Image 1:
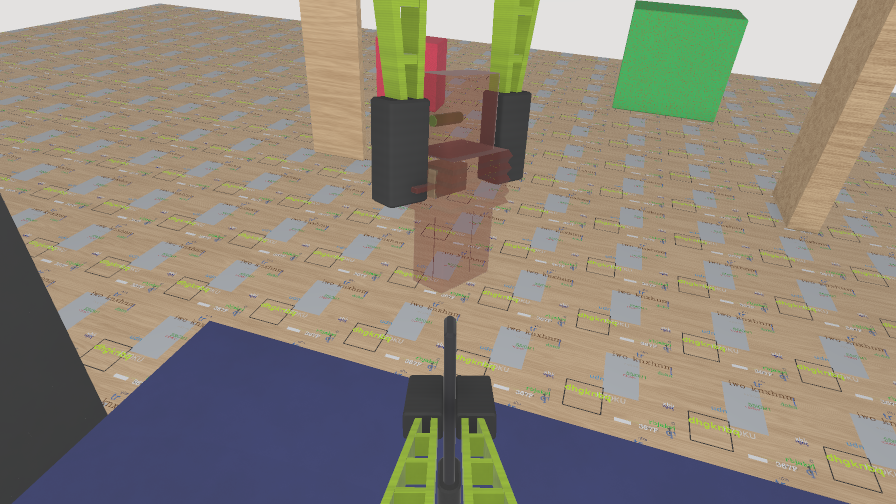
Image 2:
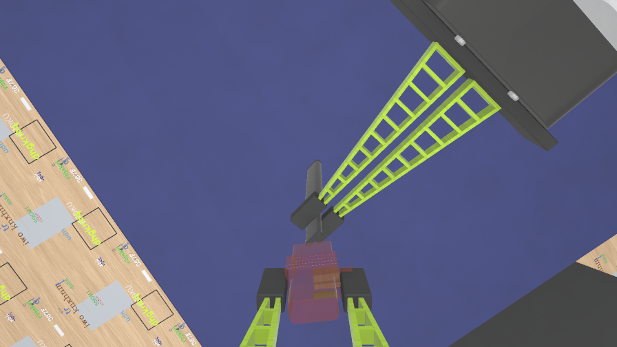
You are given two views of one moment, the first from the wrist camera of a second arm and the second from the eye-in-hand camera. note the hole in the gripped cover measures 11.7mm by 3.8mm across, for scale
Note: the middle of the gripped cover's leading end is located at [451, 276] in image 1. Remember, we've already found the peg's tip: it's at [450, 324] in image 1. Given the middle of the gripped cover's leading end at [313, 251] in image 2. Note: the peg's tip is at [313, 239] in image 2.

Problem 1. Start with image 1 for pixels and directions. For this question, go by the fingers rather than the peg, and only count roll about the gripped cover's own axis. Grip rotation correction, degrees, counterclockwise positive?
-7°
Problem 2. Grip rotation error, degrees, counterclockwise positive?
+7°
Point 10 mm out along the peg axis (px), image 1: [450, 288]
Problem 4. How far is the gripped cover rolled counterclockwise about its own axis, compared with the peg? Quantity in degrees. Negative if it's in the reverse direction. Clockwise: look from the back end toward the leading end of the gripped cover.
-41
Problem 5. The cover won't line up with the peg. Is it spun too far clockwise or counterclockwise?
It's spun 41° too far clockwise.
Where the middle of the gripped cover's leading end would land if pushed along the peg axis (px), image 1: [450, 324]
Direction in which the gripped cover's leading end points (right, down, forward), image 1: [-0.05, 0.91, 0.40]
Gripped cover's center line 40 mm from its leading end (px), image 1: [460, 108]
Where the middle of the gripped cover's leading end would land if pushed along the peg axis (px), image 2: [313, 239]
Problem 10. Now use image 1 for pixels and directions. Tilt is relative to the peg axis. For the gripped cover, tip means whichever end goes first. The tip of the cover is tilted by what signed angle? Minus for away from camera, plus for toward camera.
-3°
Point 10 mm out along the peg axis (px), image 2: [313, 248]
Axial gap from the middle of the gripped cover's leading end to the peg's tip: 13 mm
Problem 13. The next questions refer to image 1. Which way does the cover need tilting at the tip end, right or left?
Right
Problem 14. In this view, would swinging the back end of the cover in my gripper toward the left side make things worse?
No
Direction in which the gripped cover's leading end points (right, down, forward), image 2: [0.01, -0.20, 0.98]
